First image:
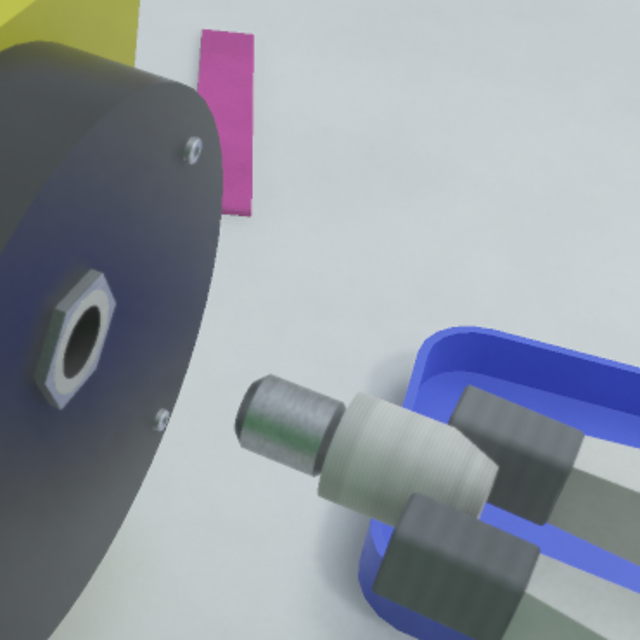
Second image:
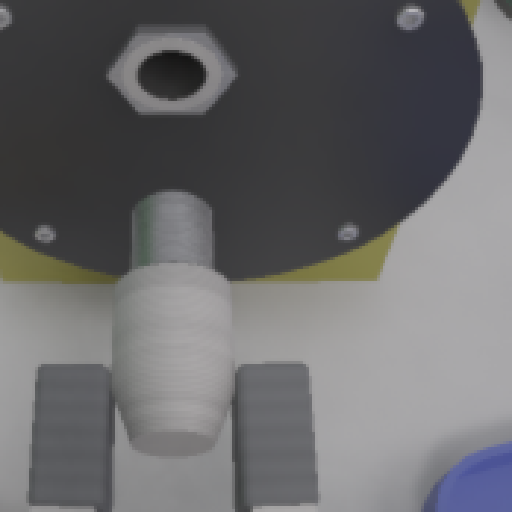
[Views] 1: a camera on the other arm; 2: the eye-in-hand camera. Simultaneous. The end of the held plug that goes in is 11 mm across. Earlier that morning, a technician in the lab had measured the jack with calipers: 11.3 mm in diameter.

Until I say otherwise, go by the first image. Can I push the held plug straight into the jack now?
Yes. It's lined up and straight, so guide it straight in.
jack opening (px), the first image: (81, 342)
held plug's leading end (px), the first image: (246, 406)
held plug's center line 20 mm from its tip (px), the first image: (381, 460)
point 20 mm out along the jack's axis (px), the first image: (207, 391)
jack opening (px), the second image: (171, 75)
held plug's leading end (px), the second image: (172, 206)
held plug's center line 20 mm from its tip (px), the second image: (172, 335)
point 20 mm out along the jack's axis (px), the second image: (172, 173)
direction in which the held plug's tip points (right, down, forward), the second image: [0.00, -0.80, 0.60]
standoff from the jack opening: 26 mm
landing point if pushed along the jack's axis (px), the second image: (171, 75)
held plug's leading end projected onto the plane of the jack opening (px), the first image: (81, 341)
